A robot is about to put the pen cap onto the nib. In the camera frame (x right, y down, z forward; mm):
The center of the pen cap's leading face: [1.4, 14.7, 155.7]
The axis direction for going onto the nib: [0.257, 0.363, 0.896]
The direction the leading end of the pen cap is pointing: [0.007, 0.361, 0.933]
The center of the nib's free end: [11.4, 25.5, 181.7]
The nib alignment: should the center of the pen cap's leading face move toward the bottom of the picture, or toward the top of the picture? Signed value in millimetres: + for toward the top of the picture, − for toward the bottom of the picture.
0
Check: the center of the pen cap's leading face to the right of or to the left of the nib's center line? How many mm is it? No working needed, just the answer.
Left, 2 mm
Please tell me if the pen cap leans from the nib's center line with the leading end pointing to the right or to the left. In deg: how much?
Left, 14°
